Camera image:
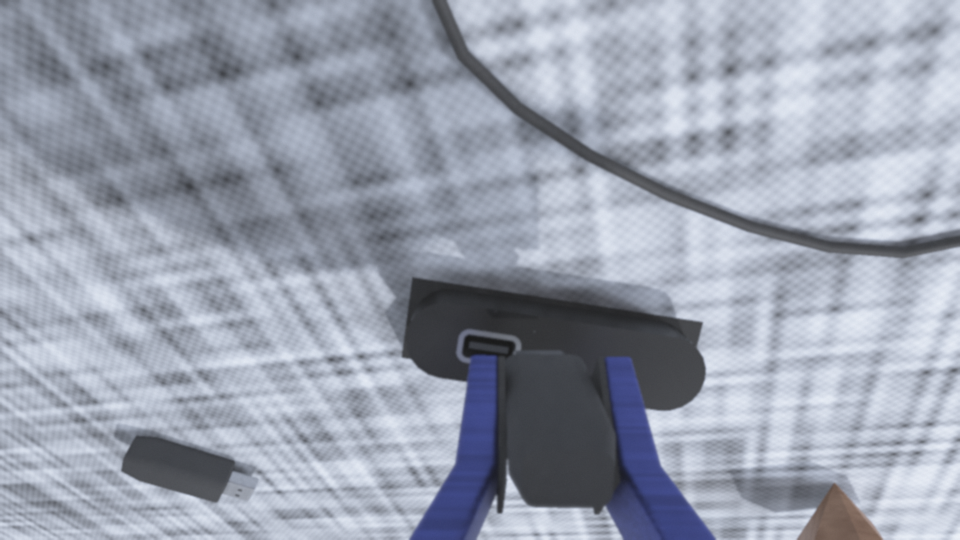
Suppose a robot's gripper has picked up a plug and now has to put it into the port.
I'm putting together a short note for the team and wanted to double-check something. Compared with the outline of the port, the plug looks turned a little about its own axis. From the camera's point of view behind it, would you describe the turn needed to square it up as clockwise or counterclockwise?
Clockwise

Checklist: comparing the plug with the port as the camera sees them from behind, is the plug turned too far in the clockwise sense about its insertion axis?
No

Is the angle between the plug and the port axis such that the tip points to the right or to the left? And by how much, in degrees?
left, 0.2°

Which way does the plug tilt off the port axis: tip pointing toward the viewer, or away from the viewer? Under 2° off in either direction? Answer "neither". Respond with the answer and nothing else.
neither

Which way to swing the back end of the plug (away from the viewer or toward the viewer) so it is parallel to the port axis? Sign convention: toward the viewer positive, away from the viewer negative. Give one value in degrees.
0.4

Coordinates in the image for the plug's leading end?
(538, 360)

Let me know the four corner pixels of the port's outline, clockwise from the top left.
(464, 333), (517, 341), (512, 364), (460, 357)

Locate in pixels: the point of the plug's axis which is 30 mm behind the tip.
(558, 441)

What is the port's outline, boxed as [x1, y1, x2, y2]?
[460, 333, 517, 364]

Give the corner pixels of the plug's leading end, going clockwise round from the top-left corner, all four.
(512, 349), (564, 350), (563, 371), (512, 371)

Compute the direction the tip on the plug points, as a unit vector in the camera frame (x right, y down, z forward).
[0.00, -0.24, 0.97]

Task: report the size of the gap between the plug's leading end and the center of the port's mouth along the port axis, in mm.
6.4 mm

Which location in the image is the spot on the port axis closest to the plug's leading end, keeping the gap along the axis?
(489, 361)

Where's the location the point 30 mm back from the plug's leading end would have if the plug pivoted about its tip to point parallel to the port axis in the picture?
(557, 440)

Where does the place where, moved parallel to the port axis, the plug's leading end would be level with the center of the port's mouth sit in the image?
(535, 348)
